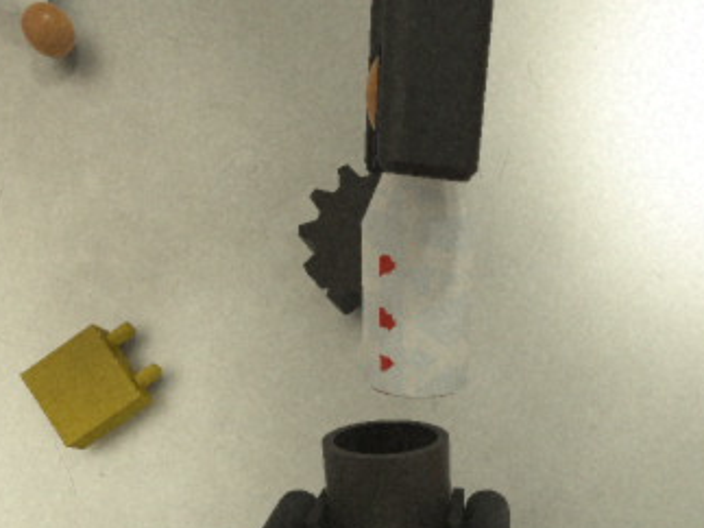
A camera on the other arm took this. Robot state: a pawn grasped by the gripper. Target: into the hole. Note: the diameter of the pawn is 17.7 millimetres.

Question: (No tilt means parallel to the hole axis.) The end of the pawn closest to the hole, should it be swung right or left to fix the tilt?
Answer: It should be swung right.
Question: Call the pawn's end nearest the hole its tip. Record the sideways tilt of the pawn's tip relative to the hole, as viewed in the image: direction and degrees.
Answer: Left, 3°
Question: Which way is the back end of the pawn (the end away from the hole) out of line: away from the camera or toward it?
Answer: Toward it
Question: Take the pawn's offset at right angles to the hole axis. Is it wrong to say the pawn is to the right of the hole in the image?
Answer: No
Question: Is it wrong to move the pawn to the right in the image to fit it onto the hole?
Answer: Yes
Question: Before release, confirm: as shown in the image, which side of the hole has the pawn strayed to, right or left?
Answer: Right
